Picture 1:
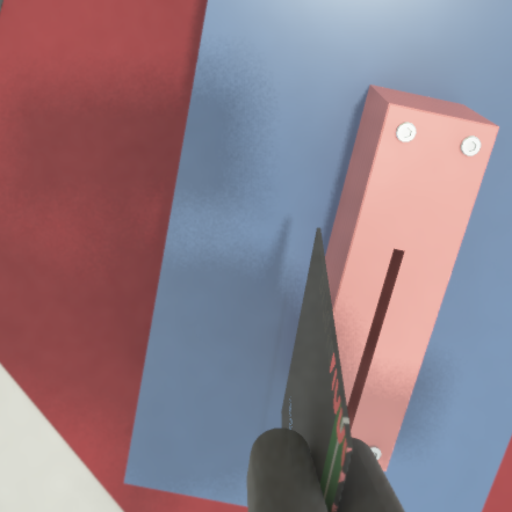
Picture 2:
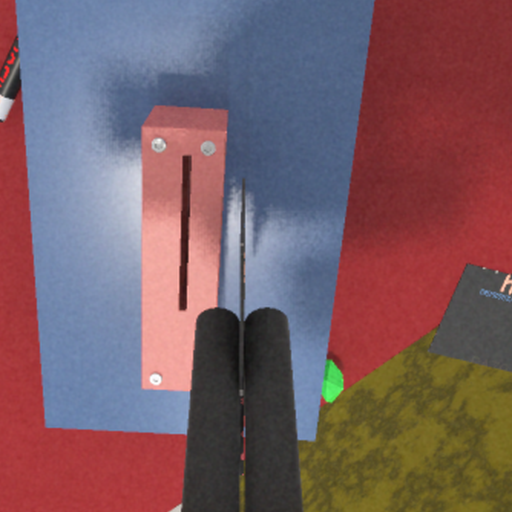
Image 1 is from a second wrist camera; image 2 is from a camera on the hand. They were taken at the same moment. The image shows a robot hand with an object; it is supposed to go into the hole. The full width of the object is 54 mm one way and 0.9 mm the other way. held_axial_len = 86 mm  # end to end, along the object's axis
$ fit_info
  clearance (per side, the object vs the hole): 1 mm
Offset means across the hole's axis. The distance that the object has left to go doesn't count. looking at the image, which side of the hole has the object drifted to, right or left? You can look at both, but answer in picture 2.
right
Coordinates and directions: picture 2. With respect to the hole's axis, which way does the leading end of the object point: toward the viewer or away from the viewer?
away
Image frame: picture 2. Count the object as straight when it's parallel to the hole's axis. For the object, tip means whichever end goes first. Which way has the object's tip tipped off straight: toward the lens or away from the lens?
Away from the lens, by 5.0°.
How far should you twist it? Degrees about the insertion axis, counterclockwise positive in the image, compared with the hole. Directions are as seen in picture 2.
-3.7
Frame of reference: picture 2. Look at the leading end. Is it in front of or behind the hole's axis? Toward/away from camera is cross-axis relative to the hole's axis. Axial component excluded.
behind
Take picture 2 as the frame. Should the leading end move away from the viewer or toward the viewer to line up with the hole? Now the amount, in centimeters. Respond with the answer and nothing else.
toward, 0.38 cm
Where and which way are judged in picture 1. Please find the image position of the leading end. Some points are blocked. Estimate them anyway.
(299, 325)
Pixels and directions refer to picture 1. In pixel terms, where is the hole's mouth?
(369, 348)
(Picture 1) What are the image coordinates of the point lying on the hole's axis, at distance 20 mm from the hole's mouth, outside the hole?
(379, 384)
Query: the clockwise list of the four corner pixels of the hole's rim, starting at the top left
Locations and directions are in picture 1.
(393, 248), (404, 250), (348, 438), (338, 436)
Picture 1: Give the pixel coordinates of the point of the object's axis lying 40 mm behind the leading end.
(305, 416)
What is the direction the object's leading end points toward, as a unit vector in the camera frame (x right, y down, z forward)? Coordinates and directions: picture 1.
[0.04, -0.47, 0.88]
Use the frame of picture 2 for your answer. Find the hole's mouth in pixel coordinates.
(184, 237)
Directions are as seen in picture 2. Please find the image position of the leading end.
(243, 258)
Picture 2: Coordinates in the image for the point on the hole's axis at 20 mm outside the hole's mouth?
(180, 259)
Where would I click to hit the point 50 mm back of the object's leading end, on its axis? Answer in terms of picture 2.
(242, 312)
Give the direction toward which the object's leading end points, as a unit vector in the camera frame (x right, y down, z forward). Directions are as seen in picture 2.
[0.01, -0.35, 0.94]
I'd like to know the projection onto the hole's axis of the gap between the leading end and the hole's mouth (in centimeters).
0.47 cm
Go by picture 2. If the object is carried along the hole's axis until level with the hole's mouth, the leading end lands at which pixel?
(243, 252)
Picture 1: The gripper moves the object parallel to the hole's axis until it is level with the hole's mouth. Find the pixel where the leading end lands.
(299, 318)
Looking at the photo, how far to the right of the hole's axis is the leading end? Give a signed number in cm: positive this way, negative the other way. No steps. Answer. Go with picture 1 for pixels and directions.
-1.67
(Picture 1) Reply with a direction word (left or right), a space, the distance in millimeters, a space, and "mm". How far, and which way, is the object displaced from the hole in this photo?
left 16.7 mm
